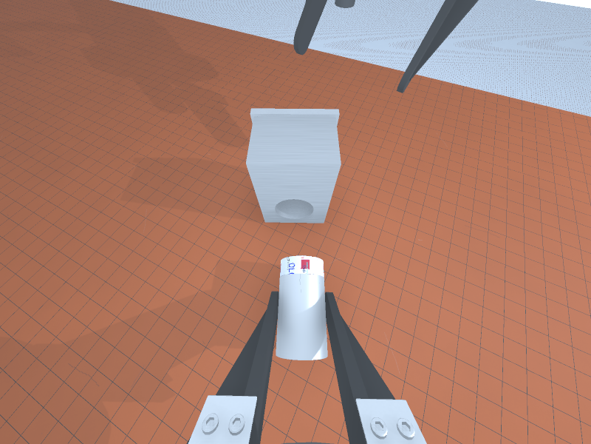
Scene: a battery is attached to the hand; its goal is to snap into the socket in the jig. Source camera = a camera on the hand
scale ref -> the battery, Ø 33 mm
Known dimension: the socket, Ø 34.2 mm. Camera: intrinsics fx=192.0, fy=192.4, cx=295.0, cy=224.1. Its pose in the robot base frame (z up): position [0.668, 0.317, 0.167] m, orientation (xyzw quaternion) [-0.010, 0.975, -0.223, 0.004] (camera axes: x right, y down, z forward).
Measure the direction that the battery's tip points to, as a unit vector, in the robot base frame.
[0.00, -1.00, 0.00]
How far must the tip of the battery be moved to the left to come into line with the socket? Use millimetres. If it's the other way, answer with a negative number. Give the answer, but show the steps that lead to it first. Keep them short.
Tip at [301, 261], socket at [294, 209]
Gap along the axis ≈ 46.0 mm
Pushed straight in, it lands at [302, 210]
Its miss has a component of 7.8 px to the right
Scale that way ≈ 1.14 px/mm
Offset = 7.8 / 1.14 = 6.8 mm
Answer: 6.8
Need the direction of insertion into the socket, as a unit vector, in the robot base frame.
[0.00, -1.00, 0.00]
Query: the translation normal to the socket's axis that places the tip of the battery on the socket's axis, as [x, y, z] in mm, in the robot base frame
[6.8, 0.0, -0.1]
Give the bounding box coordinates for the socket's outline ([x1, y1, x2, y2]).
[274, 199, 313, 218]
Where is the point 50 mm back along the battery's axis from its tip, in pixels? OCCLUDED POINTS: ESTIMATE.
[301, 335]
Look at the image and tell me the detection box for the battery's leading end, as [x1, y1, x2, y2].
[280, 255, 323, 266]
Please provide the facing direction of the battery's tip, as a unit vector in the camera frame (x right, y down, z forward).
[0.02, -0.90, 0.43]
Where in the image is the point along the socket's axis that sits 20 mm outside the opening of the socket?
[293, 230]
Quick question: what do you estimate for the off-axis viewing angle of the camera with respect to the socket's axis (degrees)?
60°
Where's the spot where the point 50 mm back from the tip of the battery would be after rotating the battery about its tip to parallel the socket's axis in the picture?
[301, 335]
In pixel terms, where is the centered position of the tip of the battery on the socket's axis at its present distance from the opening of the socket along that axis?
[293, 261]
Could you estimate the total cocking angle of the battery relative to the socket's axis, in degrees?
0°
